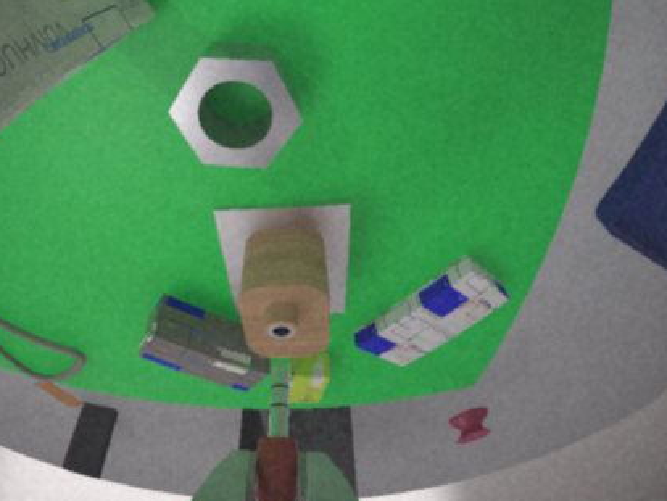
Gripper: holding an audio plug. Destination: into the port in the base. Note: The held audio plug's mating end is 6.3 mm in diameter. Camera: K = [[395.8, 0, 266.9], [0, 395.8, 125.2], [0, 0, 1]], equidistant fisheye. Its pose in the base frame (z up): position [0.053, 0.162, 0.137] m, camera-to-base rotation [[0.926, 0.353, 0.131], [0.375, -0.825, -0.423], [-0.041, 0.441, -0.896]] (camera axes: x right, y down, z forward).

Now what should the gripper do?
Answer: It's lined up and straight, so slide it straight in.
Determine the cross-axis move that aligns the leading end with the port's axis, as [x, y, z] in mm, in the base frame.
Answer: [-0.1, 0.3, 0.0]
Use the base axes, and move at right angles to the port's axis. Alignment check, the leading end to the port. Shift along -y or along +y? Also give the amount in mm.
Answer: 0 mm
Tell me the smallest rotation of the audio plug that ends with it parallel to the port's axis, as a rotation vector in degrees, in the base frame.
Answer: [0, 0, 0]
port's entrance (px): (281, 331)
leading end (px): (280, 366)
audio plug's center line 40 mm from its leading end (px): (277, 469)
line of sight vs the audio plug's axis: 61°
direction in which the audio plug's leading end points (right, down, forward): [0.04, -0.44, 0.90]
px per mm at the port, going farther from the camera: 1.4
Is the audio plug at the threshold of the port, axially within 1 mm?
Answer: no
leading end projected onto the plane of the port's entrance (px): (281, 331)
